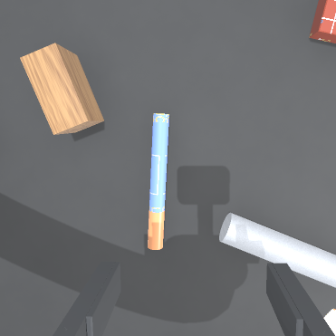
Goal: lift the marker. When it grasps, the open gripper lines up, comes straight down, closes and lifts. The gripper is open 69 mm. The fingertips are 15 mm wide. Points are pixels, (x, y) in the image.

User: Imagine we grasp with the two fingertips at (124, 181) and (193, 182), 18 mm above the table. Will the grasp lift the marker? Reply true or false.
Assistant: false
